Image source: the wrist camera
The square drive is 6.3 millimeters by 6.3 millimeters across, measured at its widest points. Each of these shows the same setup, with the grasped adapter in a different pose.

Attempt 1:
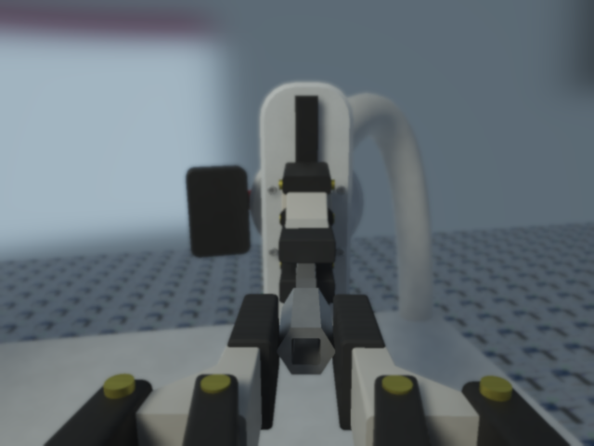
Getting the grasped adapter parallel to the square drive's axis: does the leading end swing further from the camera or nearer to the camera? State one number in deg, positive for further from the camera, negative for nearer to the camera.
0

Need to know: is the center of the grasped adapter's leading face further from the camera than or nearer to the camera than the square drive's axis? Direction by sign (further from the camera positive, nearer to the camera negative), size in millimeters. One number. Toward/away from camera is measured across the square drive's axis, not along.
0.0

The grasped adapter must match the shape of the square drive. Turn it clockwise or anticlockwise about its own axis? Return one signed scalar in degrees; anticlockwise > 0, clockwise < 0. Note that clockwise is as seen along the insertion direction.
0

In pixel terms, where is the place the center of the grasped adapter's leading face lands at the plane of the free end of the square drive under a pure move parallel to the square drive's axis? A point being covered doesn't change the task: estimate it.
(305, 287)

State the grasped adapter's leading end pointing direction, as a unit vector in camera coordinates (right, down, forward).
[0.02, -0.22, 0.98]

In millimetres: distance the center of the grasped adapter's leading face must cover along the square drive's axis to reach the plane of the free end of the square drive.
15.4 mm

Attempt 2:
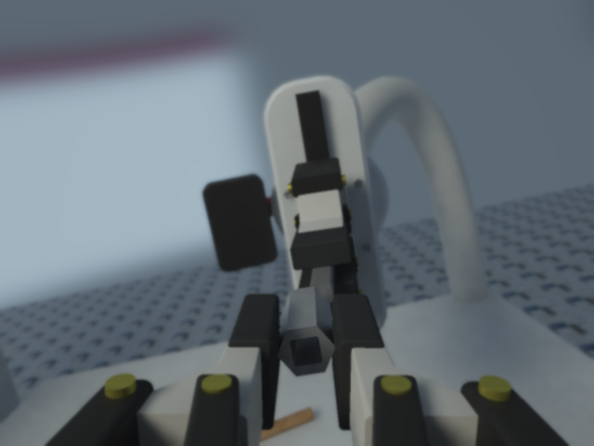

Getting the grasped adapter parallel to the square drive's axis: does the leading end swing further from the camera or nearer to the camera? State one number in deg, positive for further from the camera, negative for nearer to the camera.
-1

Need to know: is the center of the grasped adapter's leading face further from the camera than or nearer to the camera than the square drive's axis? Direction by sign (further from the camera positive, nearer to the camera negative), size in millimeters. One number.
1.1

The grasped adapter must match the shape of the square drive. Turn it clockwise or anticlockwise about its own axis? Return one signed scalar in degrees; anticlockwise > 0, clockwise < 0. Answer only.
-1

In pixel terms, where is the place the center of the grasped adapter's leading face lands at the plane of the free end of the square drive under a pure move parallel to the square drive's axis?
(307, 295)

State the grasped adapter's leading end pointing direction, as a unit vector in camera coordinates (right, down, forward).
[0.02, -0.22, 0.98]

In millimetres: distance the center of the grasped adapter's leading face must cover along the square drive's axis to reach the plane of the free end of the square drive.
8.5 mm

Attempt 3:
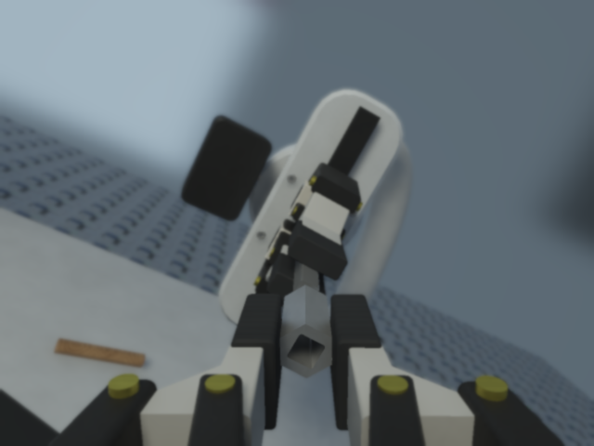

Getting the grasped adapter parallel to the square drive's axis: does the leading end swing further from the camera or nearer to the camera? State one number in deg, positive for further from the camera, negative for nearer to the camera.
0

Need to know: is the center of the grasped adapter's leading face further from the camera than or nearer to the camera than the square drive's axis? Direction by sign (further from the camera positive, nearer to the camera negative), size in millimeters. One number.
0.0

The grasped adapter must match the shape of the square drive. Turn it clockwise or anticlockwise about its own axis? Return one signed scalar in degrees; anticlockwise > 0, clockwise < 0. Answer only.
0

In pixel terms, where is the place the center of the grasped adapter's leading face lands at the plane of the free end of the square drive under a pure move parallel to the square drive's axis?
(306, 292)

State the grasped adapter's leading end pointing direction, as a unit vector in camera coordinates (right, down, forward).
[0.02, -0.22, 0.98]

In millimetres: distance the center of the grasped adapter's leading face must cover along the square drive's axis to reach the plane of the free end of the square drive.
11.0 mm

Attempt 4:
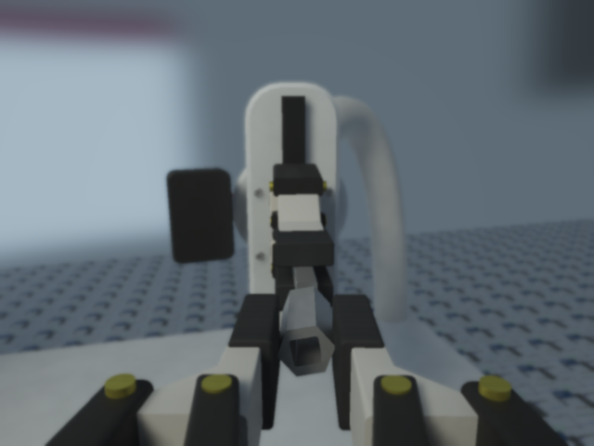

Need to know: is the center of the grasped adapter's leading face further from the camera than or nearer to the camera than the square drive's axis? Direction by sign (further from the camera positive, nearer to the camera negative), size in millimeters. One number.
0.3

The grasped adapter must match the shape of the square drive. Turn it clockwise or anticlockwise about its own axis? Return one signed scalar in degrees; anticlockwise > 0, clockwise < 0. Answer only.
-11

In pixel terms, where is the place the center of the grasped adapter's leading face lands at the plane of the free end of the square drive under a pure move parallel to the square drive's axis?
(303, 293)

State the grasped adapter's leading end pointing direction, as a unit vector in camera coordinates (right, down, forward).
[0.02, -0.22, 0.98]

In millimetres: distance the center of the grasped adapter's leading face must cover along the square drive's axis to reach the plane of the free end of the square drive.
10.5 mm

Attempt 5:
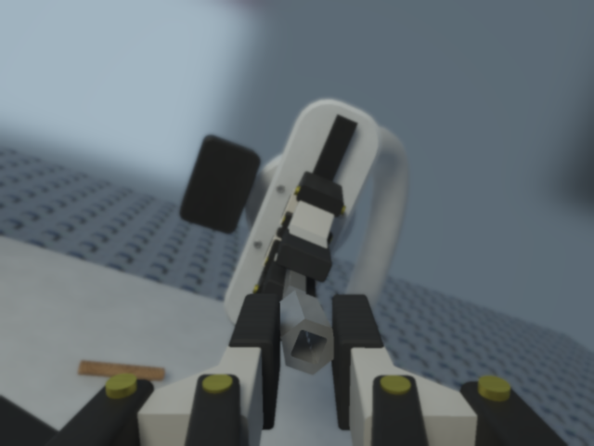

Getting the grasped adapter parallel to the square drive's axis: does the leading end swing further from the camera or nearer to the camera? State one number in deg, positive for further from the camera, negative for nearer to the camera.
-7

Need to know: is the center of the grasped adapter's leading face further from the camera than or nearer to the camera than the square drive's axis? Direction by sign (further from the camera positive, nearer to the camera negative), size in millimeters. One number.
-4.3

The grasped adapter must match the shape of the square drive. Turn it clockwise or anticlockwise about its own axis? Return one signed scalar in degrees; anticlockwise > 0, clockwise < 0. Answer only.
0

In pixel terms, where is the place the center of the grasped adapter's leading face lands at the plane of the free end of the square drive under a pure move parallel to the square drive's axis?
(299, 285)

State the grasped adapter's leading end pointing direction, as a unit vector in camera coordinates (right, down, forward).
[-0.10, -0.11, 0.99]

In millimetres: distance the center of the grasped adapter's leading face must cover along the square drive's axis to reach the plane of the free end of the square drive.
22.5 mm

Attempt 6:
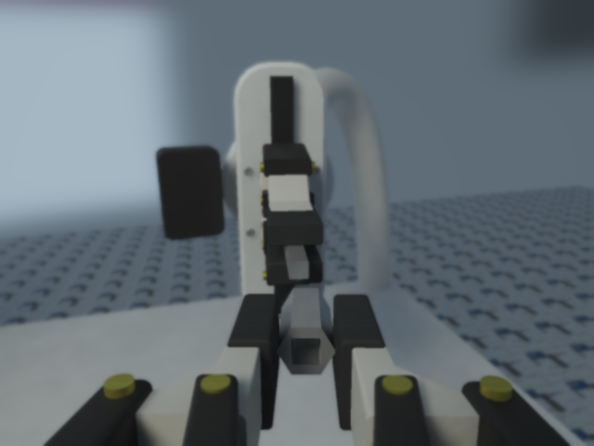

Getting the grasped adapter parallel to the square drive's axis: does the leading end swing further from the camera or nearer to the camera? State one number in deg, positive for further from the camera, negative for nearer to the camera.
-5

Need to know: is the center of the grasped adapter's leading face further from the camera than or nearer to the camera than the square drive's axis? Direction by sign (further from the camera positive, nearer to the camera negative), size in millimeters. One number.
2.4

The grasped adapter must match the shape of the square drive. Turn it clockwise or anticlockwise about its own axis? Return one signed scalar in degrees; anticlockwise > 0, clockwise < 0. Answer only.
0

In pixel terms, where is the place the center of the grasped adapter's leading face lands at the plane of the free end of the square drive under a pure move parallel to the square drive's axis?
(298, 277)

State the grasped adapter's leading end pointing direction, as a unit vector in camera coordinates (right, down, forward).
[0.02, -0.22, 0.98]

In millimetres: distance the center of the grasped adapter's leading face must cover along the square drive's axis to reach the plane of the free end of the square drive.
21.9 mm

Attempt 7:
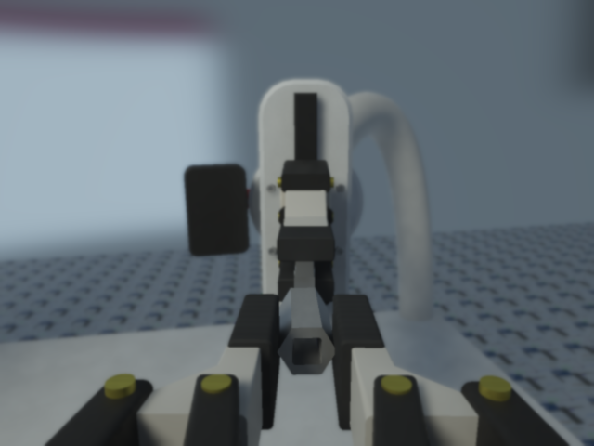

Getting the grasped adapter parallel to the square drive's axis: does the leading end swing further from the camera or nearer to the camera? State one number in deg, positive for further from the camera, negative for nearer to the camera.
0

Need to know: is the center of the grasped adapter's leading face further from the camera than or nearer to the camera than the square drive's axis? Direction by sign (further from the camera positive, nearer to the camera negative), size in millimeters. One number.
1.2

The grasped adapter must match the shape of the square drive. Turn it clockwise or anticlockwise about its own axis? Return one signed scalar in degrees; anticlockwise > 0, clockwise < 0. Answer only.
0

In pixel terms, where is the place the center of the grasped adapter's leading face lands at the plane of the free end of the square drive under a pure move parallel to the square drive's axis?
(303, 289)

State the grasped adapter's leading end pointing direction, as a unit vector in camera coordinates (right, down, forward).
[-0.03, -0.22, 0.98]

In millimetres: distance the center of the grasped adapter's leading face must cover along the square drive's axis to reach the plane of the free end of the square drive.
13.5 mm

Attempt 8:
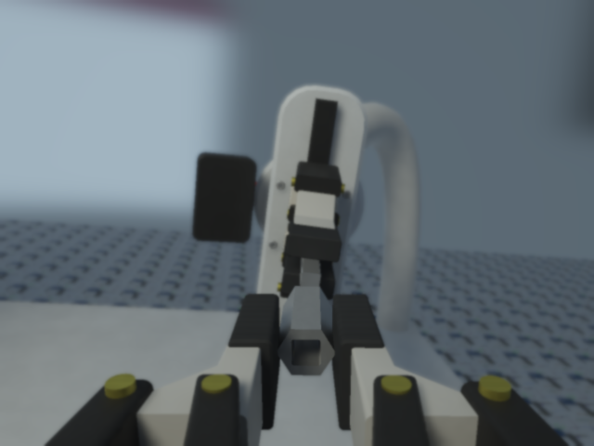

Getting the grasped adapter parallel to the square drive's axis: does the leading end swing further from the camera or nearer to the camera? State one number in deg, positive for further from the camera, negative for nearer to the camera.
2

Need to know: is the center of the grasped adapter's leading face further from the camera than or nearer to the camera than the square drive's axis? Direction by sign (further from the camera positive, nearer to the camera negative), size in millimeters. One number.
-1.8

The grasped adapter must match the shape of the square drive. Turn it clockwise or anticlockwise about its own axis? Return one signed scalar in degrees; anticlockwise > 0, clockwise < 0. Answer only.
-8

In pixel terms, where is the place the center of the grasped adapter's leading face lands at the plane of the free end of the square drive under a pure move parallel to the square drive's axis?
(307, 276)

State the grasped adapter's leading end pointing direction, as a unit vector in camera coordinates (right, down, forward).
[0.04, -0.25, 0.97]

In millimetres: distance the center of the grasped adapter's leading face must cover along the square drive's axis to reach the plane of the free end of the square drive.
24.2 mm
